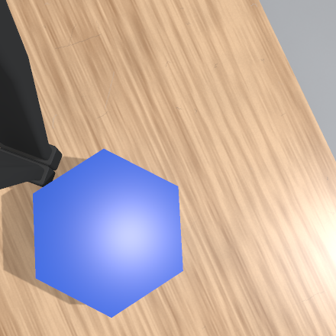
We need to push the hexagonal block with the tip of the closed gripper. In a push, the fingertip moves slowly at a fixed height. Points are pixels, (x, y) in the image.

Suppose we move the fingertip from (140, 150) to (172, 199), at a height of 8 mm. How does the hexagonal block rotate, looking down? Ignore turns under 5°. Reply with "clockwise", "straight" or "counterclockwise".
clockwise
